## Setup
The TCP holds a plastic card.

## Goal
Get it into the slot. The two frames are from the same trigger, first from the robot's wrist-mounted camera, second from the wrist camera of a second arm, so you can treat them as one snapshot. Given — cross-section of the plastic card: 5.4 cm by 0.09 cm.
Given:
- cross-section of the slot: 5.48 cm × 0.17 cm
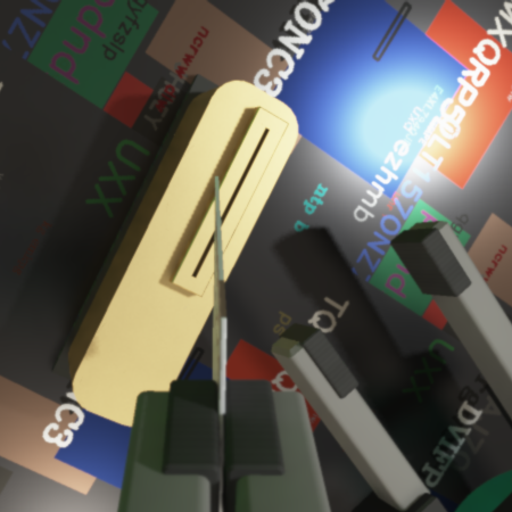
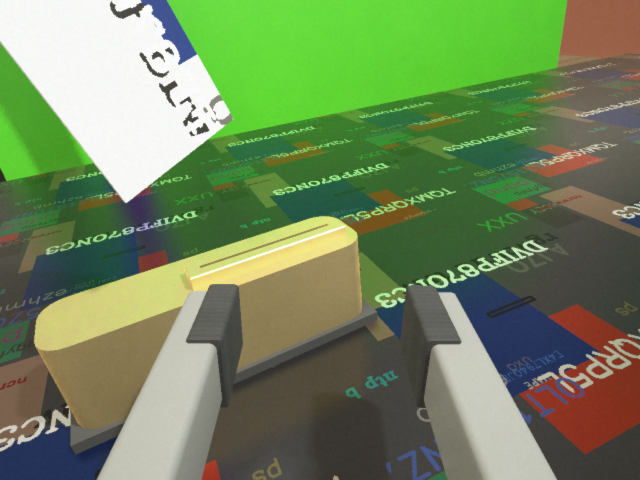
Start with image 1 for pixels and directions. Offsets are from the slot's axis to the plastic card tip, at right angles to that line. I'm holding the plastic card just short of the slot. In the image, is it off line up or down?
down
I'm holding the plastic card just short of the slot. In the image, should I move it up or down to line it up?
up
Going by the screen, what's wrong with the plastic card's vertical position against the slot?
It's low
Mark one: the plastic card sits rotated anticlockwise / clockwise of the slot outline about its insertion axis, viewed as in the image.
anticlockwise
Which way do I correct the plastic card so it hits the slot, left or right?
right
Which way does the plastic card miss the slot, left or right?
left
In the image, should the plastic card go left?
No
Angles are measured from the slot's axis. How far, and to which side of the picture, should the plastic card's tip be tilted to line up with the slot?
13° to the left
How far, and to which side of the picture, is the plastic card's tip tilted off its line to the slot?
13° to the right
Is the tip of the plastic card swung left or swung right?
It's swung right.
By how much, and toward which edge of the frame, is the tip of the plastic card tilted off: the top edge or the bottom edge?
13° toward the top edge
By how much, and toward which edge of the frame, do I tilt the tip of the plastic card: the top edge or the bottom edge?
13° toward the bottom edge
